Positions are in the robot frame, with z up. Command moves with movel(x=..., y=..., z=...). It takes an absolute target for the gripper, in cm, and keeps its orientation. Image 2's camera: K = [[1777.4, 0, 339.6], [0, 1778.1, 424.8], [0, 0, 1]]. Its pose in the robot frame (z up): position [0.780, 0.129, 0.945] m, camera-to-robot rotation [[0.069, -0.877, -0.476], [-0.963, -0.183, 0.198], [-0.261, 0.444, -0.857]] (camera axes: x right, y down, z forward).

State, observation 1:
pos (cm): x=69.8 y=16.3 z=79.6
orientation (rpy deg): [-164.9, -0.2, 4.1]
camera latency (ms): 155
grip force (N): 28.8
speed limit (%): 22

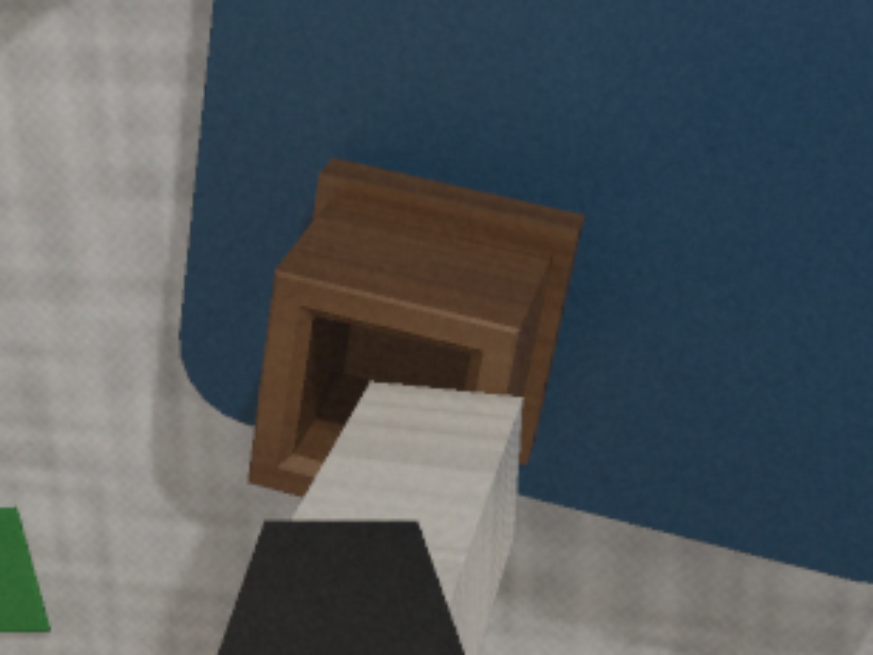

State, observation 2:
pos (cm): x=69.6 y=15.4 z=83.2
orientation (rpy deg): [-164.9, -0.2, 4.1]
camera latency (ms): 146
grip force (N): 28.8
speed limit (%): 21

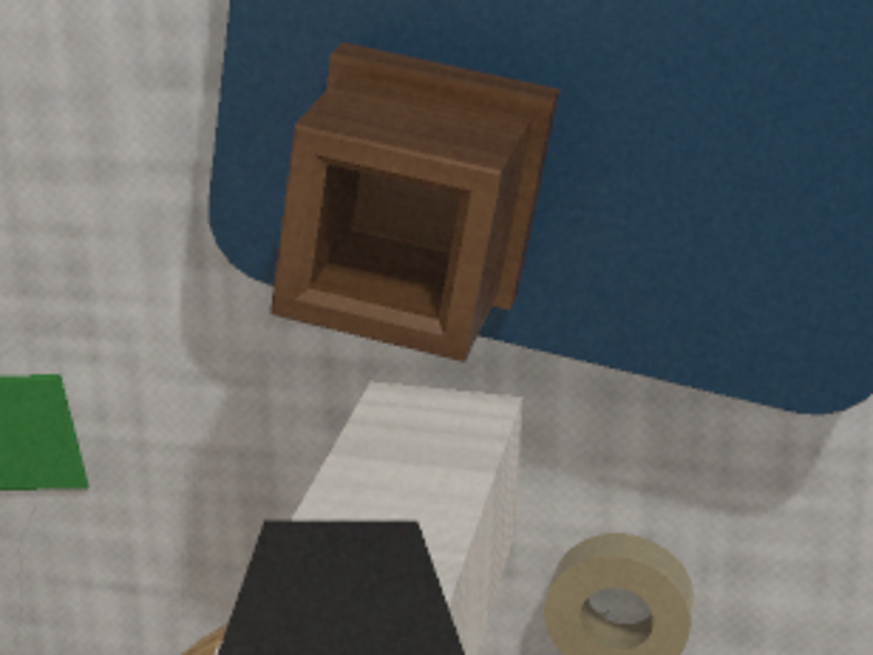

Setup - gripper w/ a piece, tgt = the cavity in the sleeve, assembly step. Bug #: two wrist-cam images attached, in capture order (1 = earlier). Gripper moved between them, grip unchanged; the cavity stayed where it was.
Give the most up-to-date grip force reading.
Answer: 28.8 N
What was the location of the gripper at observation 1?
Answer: x=69.8 y=16.3 z=79.6
